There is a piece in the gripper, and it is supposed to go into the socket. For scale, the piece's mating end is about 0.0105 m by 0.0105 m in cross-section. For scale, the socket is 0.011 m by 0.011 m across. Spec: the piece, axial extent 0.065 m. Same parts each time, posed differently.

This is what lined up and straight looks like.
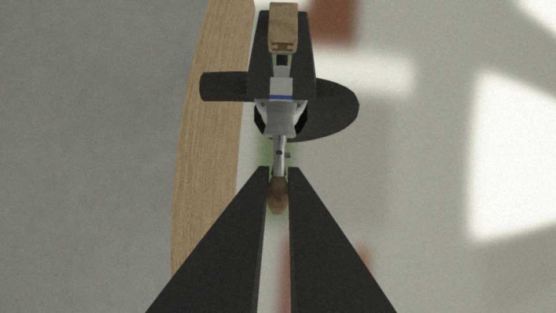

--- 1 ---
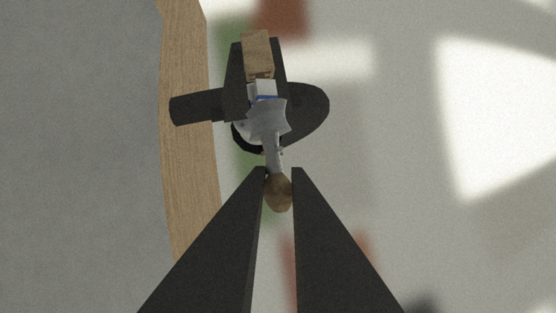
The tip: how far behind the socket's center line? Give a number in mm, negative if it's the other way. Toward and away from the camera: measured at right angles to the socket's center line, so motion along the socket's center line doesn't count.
-2

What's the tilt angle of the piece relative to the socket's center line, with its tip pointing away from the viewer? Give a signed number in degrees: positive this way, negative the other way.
5

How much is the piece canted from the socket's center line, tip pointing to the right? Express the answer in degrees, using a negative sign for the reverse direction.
1
